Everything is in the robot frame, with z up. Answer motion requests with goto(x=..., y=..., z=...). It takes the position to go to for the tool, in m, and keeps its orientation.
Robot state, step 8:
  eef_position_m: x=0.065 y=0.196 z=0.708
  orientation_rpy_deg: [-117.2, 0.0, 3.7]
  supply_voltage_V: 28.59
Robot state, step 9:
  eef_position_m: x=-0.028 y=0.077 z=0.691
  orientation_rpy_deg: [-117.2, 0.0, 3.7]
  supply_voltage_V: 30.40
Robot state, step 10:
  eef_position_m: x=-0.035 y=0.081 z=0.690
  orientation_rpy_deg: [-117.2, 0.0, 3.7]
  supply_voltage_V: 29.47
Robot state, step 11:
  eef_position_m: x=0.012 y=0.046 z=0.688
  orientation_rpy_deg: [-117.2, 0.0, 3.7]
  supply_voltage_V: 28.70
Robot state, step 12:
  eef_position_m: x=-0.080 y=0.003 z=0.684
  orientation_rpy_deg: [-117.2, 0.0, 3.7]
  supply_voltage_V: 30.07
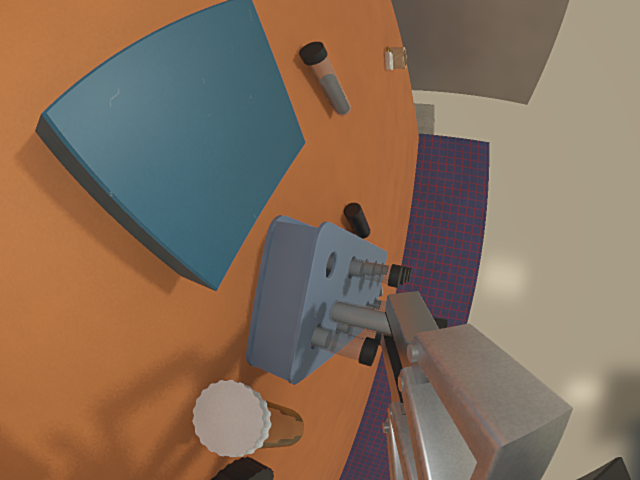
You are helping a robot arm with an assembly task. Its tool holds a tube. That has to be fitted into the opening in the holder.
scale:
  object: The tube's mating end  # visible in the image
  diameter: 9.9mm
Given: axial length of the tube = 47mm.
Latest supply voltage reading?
30.07 V

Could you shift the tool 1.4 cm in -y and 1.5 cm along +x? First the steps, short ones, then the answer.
Now at x=-0.080 y=0.003 z=0.684
Move by x=0.015 y=-0.014 z=0.000
x: -0.080 + 0.015 = -0.065
y: 0.003 - 0.014 = -0.011
z: 0.684 + 0.000 = 0.684
Final answer: goto(x=-0.065, y=-0.011, z=0.684)

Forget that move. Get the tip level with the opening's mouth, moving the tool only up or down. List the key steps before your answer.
Now at x=-0.080 y=0.003 z=0.684
Move by x=0.000 y=0.000 z=-0.005
x: -0.080 + 0.000 = -0.080
y: 0.003 + 0.000 = 0.003
z: 0.684 - 0.005 = 0.679
Final answer: goto(x=-0.080, y=0.003, z=0.679)
